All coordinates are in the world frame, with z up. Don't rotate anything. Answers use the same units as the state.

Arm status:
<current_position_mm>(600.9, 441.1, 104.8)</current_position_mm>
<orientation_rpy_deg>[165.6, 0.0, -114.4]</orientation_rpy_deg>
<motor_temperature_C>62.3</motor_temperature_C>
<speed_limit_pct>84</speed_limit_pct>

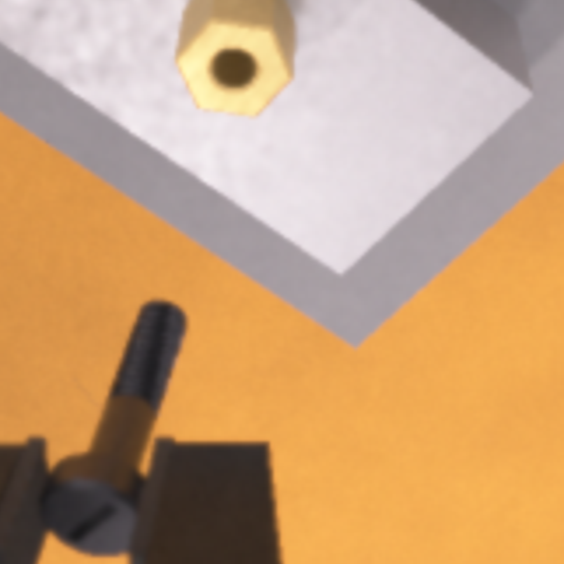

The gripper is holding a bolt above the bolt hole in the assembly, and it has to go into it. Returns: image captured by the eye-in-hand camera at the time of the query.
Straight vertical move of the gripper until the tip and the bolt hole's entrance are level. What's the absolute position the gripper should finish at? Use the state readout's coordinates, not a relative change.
(600.9, 441.1, 68.8)
